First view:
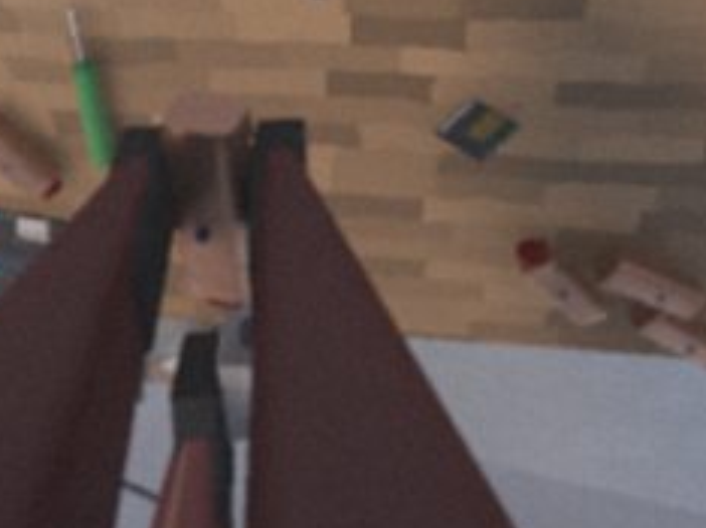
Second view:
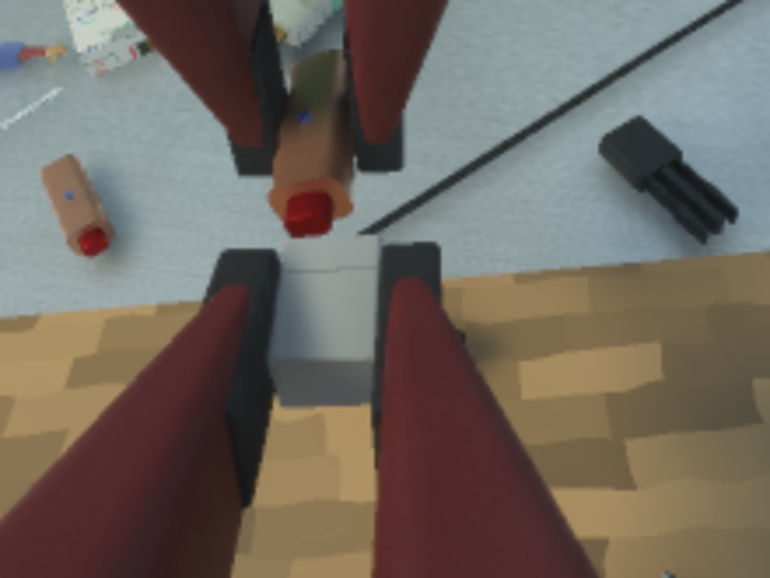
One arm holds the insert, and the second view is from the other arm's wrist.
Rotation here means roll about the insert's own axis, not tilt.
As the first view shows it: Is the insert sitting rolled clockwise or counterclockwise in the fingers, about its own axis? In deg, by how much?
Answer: clockwise, 17°
